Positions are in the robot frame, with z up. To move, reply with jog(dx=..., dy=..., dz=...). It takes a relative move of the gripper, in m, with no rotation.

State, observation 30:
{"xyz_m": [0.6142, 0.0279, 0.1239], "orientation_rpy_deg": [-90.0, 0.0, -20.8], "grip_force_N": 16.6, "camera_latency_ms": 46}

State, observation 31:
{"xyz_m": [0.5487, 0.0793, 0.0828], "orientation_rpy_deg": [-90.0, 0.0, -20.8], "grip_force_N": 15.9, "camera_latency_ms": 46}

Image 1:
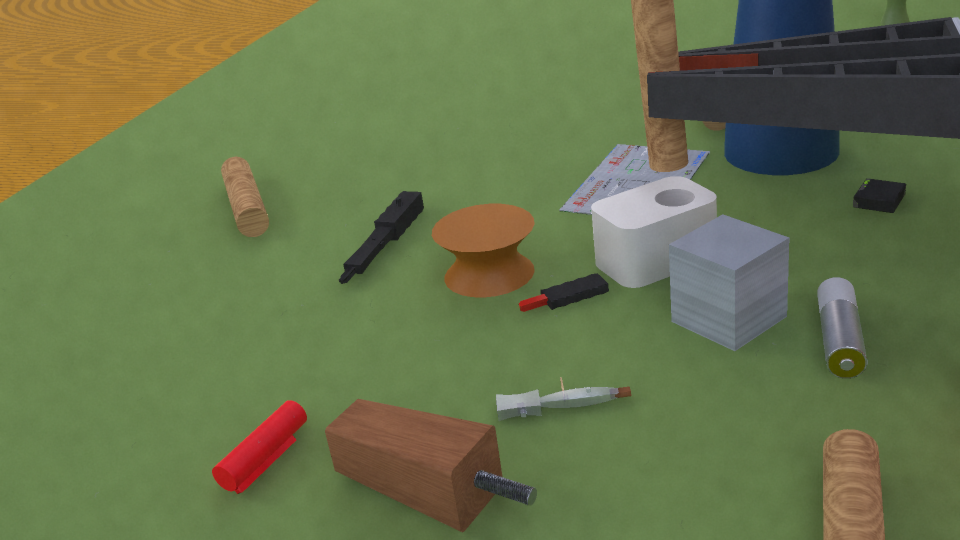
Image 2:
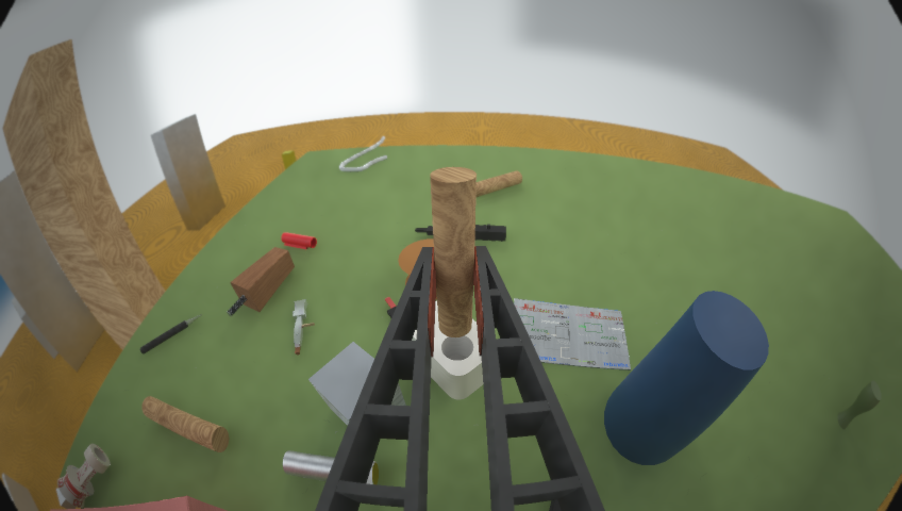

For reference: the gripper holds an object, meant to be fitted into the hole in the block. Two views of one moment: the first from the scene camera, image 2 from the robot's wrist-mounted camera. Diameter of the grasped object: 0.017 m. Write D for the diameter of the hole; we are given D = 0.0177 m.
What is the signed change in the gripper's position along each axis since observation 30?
[-0.0655, 0.0514, -0.0411]

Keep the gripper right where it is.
jog(dx=0.0000, dy=0.0000, dz=0.0000)

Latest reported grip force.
15.9 N
